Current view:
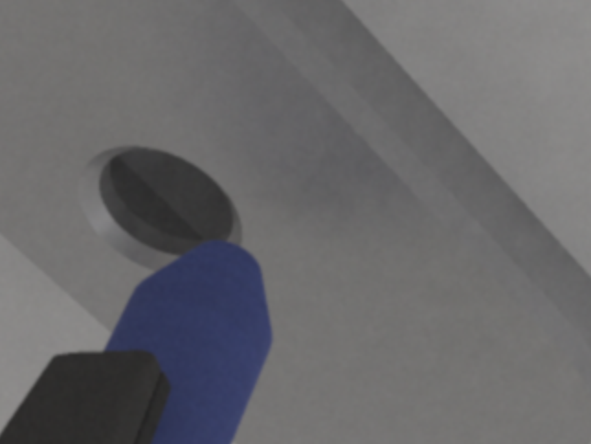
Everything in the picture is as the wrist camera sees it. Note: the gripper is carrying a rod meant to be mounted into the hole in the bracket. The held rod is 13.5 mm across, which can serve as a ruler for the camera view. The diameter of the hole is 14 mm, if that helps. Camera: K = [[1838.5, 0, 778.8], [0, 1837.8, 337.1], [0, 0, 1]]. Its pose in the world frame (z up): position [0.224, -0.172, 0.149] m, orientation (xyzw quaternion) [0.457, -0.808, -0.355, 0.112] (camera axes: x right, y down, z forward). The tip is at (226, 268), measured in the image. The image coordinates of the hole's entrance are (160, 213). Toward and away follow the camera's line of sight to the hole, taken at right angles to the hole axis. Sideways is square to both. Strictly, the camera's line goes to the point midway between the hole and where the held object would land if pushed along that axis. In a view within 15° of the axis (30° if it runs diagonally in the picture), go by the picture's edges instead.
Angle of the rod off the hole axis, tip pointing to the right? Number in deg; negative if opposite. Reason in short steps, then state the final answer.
Tip at (226, 268)
10 mm back along its center line: (194, 337)
If it were straight, that would be at (187, 337)
The difference has a component of 6.0 px to the right
At about 11.15 px/mm, that's 6.0 / 11.15 = 0.5 mm
Its back end leans asin(0.5 / 10) = 3° that way, so its tip points to the left
=> -3
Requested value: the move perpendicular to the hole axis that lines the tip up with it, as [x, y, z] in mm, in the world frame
[5.0, 9.0, 0.0]
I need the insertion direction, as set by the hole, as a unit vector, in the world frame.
[0.00, 0.00, -1.00]
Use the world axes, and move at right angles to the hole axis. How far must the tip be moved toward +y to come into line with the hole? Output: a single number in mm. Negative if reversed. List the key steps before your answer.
Move to the right ≈ -8.0 mm, along [-0.93, -0.38, 0.00]
Move away from the viewer ≈ 6.4 mm, along [-0.38, 0.93, 0.00]
y: -8.0 × -0.38 + 6.4 × 0.93 = 9.0 mm
=> 9.0
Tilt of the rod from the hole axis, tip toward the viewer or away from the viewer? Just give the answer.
Away
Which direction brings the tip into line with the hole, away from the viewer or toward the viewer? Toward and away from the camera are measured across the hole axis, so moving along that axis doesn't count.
Away
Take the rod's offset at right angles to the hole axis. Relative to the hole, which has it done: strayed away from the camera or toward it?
toward
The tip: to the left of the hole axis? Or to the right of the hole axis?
Right
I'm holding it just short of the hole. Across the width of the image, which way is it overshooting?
To the right.
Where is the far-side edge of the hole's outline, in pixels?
(138, 253)
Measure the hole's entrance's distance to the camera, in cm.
19.7 cm
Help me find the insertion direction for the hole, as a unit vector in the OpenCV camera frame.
[0.14, -0.68, 0.72]
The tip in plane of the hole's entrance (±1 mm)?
No
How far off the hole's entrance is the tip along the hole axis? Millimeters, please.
8.2 mm
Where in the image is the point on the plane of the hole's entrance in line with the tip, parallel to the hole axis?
(255, 215)
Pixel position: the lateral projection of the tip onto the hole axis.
(128, 265)
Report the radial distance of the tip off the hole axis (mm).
10.3 mm
